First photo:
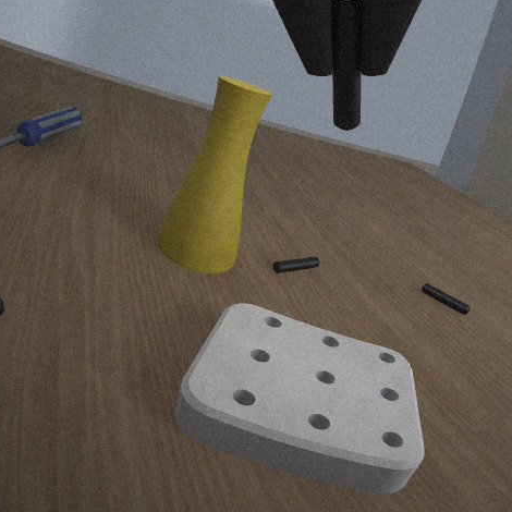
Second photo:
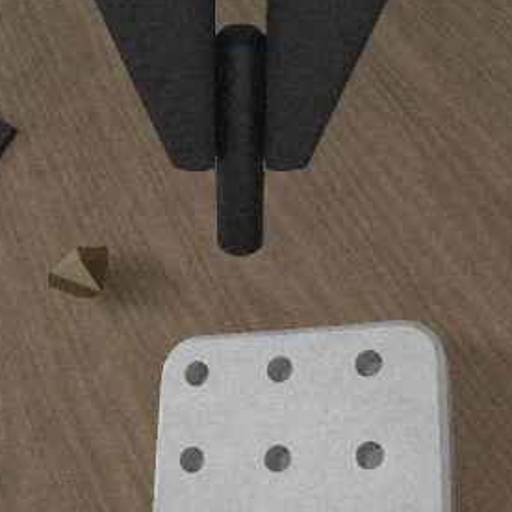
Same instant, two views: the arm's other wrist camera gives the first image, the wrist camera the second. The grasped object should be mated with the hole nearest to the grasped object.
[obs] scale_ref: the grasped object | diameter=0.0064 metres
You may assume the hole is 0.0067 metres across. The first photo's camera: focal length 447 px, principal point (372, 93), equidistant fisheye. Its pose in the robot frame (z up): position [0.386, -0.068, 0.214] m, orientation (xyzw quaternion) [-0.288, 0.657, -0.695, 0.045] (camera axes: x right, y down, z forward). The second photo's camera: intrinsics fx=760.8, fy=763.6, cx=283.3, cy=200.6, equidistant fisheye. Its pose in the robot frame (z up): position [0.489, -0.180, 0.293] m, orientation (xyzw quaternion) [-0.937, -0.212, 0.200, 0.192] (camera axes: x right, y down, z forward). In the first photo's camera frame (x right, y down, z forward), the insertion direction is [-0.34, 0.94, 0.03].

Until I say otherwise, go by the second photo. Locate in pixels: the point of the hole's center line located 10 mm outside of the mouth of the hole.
(360, 352)
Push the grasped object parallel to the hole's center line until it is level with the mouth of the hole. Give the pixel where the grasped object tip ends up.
(361, 385)
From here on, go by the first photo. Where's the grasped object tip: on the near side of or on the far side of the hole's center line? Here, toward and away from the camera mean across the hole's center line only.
far side
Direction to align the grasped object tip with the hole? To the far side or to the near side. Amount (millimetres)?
near side, 5.4 mm
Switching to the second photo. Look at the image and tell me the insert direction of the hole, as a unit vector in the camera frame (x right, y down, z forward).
[0.29, 0.45, 0.85]
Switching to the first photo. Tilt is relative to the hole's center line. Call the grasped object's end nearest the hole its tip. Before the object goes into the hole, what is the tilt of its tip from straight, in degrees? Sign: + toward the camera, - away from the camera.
-31°
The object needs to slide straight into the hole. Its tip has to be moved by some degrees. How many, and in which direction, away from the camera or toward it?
31 degrees, toward the camera.
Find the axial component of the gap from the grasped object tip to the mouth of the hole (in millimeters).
83.7 mm
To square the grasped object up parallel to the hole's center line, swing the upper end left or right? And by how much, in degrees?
right, 16°
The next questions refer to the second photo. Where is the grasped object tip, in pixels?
(240, 248)
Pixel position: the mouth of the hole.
(368, 363)
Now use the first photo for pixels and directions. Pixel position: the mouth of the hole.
(244, 397)
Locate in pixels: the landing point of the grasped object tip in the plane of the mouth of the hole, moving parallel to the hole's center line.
(254, 388)
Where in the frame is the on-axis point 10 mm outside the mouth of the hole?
(251, 374)
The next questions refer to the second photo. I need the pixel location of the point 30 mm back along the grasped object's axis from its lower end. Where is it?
(240, 44)
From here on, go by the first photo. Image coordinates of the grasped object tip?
(347, 125)
